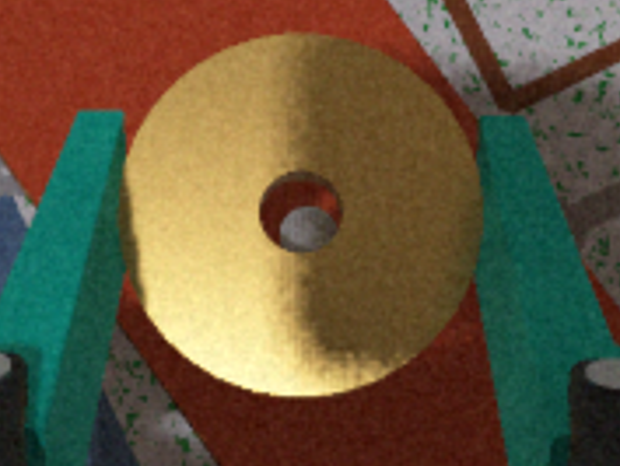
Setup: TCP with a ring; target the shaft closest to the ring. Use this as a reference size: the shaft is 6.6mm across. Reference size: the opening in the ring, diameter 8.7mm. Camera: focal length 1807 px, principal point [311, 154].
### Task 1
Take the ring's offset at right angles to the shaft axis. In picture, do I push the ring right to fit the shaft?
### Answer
Yes
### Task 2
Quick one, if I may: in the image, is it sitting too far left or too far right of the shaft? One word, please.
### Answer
left
